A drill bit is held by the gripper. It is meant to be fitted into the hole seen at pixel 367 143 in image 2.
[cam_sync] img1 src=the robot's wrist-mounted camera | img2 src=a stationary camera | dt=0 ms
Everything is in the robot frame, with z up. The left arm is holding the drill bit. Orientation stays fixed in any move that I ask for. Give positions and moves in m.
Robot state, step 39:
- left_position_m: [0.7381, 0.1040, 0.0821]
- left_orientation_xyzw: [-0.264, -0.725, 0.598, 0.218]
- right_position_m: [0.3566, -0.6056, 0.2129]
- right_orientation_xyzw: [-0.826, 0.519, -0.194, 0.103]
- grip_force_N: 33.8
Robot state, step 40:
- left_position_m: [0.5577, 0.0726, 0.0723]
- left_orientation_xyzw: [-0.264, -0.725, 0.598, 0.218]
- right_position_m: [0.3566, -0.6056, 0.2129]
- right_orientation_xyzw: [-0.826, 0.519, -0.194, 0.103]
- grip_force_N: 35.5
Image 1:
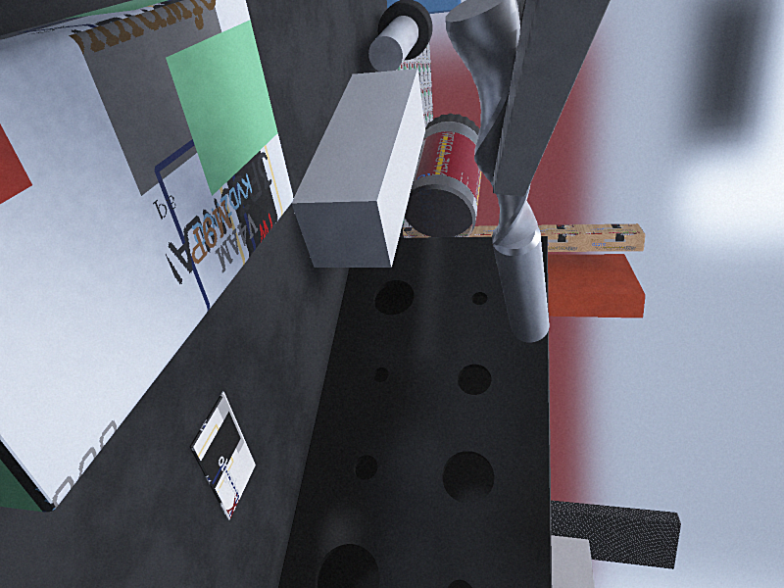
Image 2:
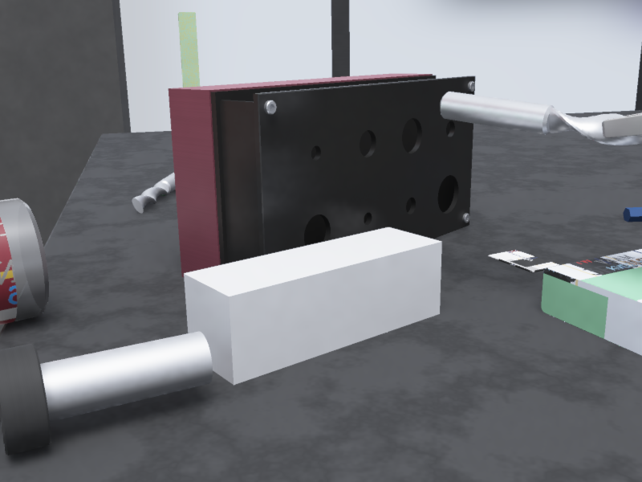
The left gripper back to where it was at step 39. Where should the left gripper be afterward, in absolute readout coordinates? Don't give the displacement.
[0.7381, 0.1040, 0.0821]
